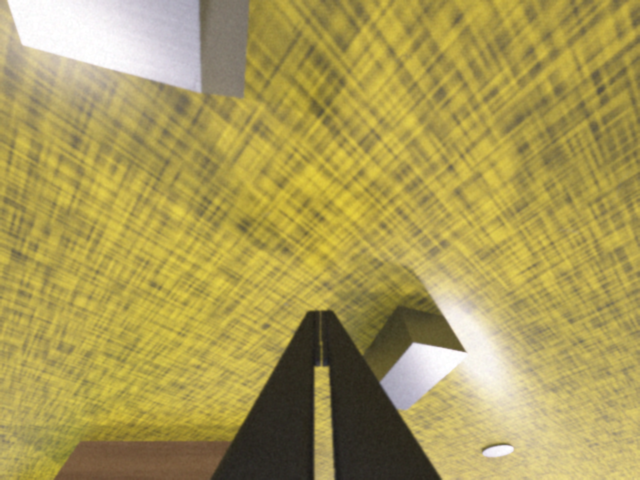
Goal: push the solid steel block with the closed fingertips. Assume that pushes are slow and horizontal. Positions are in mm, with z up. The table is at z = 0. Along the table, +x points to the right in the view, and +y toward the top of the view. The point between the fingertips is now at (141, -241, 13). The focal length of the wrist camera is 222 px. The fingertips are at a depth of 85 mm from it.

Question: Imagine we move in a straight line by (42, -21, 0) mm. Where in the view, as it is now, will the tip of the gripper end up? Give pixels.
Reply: (416, 345)

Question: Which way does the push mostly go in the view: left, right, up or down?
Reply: right

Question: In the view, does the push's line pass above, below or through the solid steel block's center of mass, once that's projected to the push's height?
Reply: Above it

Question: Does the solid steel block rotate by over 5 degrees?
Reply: Yes

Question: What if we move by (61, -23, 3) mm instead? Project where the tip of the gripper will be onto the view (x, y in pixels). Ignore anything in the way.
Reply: (462, 353)
